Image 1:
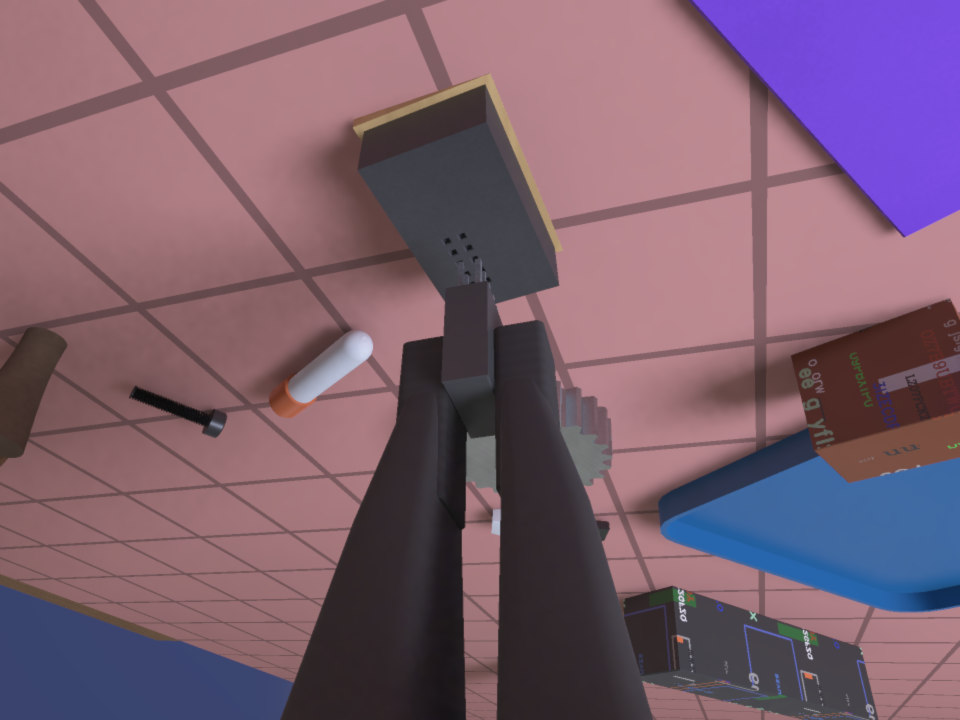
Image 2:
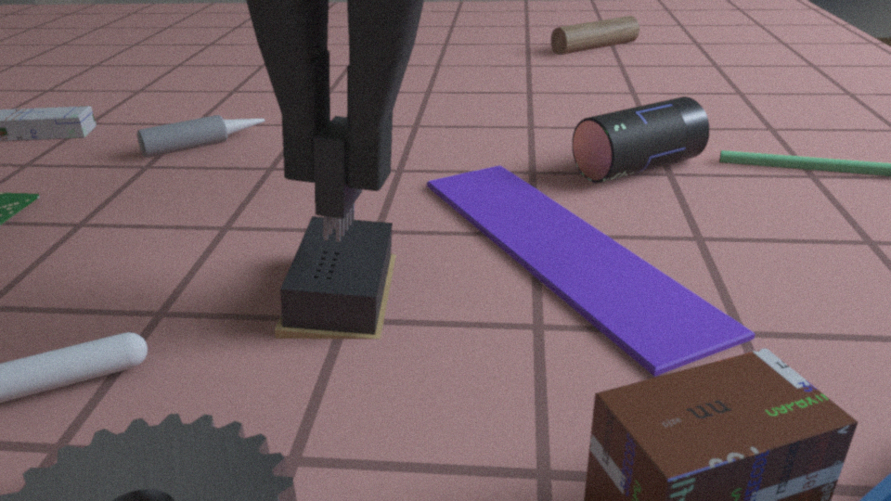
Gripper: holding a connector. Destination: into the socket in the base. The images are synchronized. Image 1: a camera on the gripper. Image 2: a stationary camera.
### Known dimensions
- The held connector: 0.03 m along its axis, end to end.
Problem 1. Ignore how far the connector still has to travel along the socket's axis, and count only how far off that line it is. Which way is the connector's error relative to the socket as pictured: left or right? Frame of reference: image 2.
Right
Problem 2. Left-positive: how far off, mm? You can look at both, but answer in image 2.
-3.8 mm
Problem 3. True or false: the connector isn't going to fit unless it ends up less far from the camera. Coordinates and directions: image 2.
True
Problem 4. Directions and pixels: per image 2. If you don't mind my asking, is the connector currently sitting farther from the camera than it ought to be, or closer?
farther
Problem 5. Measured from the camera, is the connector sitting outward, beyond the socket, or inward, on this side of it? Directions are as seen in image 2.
Outward
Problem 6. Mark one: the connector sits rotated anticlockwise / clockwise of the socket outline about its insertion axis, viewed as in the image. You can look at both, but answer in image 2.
clockwise
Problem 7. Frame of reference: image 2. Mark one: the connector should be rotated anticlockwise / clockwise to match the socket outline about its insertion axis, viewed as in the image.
anticlockwise
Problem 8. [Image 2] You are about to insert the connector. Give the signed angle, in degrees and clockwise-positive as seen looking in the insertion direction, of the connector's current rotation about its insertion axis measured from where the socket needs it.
+7.6°
